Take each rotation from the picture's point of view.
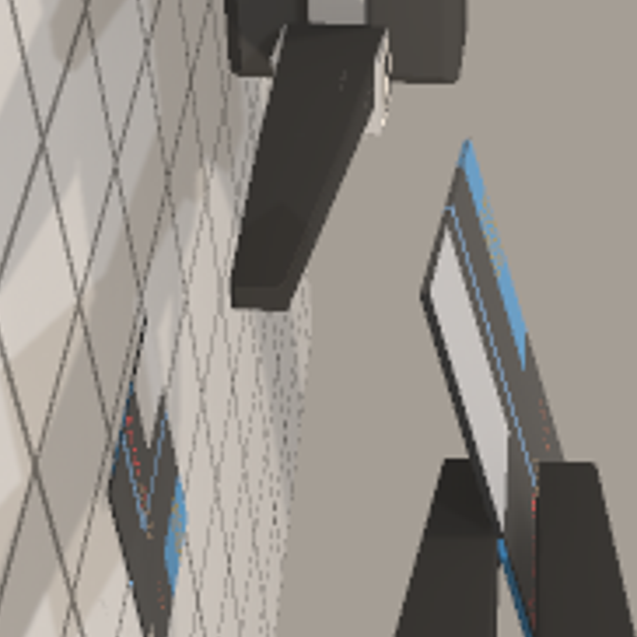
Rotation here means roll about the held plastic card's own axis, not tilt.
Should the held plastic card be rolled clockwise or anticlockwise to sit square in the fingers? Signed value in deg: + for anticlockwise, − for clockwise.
-17

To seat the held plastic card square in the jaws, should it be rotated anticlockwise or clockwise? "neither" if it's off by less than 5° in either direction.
clockwise
